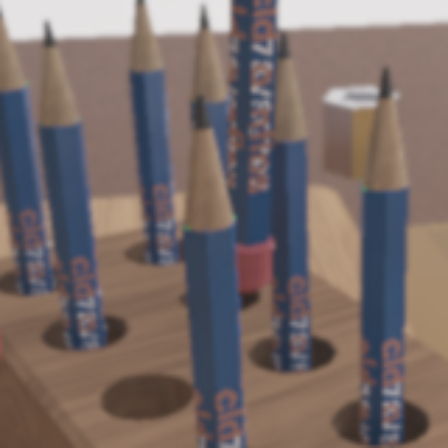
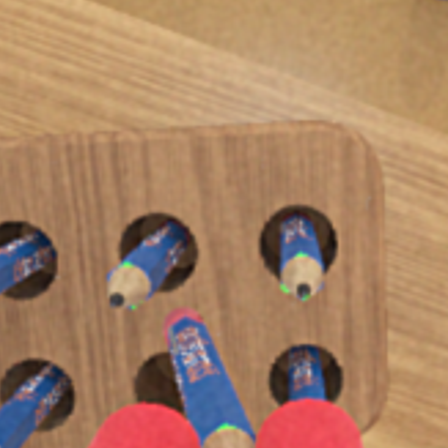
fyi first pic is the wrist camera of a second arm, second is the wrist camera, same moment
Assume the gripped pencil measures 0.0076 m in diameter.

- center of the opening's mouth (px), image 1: (146, 395)
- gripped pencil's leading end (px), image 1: (247, 282)
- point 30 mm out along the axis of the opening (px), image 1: (130, 224)
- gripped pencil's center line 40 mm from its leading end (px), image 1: (253, 41)
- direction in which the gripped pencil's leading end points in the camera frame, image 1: [-0.09, 0.82, 0.57]
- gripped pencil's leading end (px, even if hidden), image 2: (183, 326)
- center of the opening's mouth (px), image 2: (171, 388)
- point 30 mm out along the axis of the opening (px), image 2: (154, 432)
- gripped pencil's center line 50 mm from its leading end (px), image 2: (209, 401)
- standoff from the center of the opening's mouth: 18.3 mm
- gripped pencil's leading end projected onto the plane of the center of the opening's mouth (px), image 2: (192, 308)
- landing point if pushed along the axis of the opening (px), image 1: (251, 382)
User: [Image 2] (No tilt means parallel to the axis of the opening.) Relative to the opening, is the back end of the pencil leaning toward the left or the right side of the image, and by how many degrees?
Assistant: Toward the right side, 9 degrees
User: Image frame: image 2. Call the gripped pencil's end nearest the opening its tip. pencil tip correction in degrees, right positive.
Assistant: 9
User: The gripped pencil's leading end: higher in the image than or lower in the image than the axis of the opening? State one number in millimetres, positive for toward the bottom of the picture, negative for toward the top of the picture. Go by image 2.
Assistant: -16.7
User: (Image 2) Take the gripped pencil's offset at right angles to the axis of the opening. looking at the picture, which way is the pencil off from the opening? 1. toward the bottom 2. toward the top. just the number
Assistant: 2
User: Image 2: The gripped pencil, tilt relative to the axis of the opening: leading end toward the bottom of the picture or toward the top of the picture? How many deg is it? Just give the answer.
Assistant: 0 deg
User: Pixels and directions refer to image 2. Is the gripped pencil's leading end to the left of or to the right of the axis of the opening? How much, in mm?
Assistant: right, 4.8 mm
